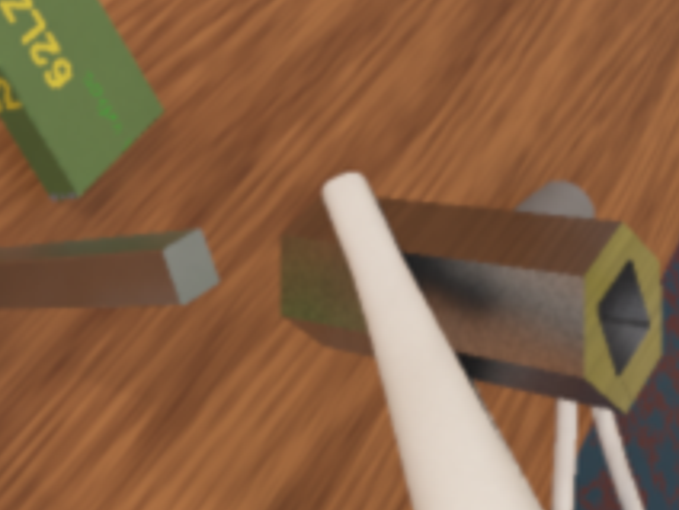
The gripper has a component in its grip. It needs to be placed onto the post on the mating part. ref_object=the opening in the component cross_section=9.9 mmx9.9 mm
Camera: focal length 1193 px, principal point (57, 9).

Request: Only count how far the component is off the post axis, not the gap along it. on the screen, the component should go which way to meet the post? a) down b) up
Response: b

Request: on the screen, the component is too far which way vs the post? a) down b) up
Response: a

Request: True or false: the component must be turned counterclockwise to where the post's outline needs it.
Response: False

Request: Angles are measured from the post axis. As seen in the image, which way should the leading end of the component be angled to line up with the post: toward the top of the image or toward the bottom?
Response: bottom

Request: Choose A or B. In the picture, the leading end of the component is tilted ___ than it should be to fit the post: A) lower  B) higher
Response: B

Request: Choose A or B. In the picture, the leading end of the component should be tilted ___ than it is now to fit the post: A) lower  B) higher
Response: A

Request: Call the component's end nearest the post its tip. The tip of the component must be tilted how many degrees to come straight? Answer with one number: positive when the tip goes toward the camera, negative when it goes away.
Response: -2°

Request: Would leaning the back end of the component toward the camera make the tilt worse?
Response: No

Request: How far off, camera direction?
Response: 3.7 mm too close to the camera.
